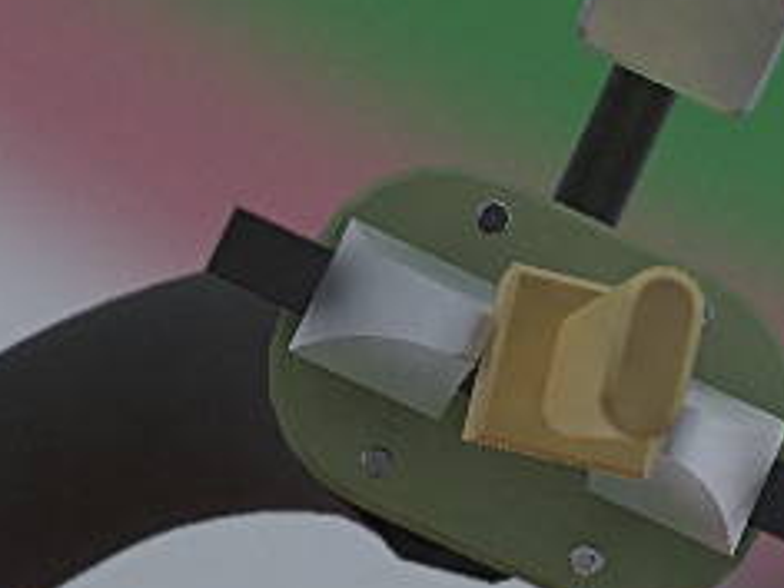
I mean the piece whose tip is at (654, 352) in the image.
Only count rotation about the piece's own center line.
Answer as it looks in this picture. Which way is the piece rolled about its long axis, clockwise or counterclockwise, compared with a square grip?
Counterclockwise
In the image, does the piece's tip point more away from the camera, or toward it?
Toward
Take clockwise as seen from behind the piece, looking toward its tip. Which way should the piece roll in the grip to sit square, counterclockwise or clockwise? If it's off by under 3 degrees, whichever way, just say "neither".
Counterclockwise
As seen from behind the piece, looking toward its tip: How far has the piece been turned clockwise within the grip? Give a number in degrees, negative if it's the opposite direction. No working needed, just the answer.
11
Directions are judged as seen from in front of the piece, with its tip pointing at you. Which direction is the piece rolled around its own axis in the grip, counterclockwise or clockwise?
Counterclockwise
